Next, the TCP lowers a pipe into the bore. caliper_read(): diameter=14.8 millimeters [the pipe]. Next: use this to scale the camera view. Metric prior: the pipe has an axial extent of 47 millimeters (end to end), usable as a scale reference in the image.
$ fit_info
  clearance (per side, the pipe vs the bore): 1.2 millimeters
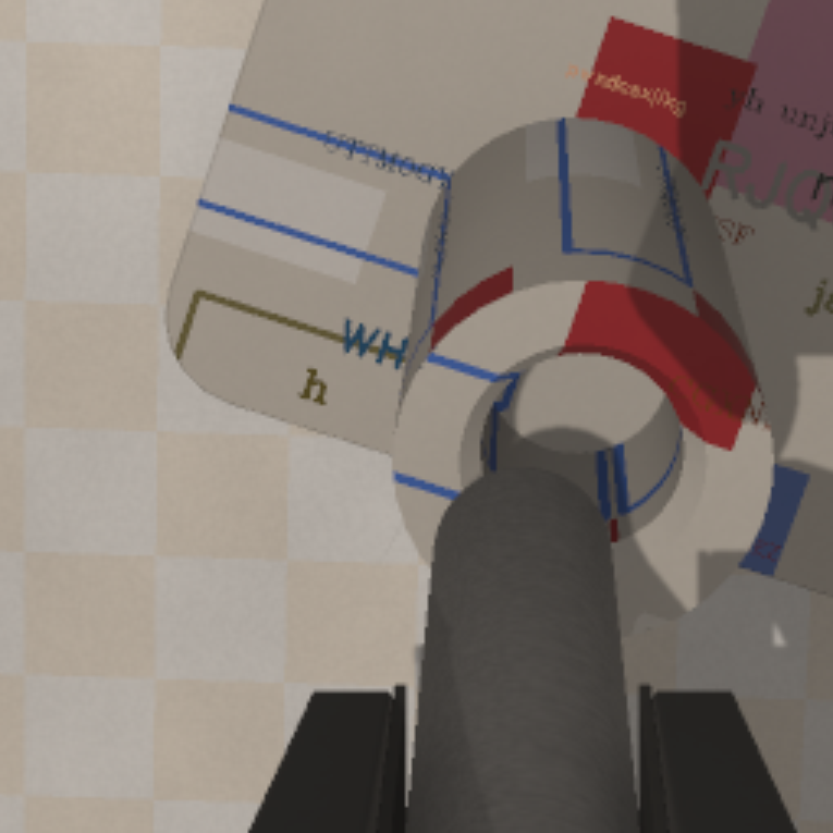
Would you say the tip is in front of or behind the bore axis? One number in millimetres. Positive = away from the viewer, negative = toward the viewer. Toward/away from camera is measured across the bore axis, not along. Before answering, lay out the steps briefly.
Tip at (522, 556), bore at (582, 463)
Gap along the axis ≈ 1.8 mm
Pushed straight in, it lands at (522, 542)
Its miss has a component of 78.6 px away from the viewer
Scale that way ≈ 11.39 px/mm
Offset = 78.6 / 11.39 = 6.9 mm
Answer: 6.9

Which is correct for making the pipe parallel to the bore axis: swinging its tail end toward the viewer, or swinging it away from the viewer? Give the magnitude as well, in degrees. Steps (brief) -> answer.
If it were straight, the pipe would be seen about 35° from end-on
It's seen about 29° from end-on
Its tail end leans 35 - 29 = 6° toward the viewer, so its tip points away from the viewer
Answer: away, 6°
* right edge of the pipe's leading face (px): (612, 554)
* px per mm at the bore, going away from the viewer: 11.5
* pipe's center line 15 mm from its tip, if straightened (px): (521, 691)
